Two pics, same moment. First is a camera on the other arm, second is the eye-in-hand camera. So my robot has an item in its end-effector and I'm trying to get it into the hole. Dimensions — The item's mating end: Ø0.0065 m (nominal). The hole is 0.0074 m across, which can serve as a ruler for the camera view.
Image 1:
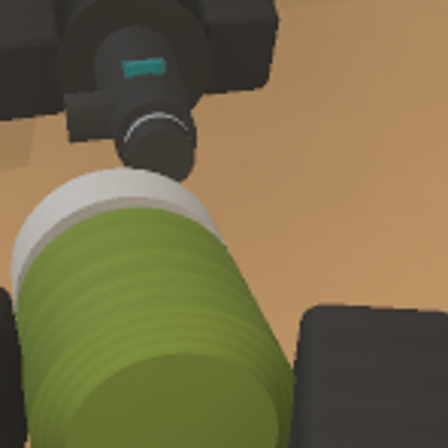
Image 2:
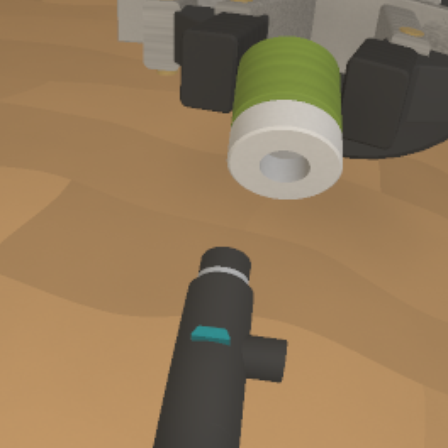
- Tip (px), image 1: (162, 160)
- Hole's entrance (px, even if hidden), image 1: (116, 265)
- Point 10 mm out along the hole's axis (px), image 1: (101, 214)
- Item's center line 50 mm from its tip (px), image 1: (119, 17)
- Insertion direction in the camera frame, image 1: [0.23, 0.45, -0.86]
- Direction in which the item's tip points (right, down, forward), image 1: [0.18, 0.49, -0.85]
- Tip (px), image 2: (226, 260)
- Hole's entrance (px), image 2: (284, 167)
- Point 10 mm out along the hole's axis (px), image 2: (282, 220)
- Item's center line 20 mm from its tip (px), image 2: (203, 403)
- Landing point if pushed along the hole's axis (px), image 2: (236, 158)
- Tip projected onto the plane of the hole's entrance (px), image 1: (201, 240)

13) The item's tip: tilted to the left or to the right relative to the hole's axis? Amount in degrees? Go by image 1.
Left, 4°

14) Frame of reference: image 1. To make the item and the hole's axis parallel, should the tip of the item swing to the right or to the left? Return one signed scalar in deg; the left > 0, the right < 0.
-4

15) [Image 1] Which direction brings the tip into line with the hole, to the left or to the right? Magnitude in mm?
Left, 7.0 mm

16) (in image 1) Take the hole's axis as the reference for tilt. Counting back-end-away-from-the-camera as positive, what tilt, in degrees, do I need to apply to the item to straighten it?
2 degrees

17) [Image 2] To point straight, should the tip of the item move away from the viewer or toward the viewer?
toward
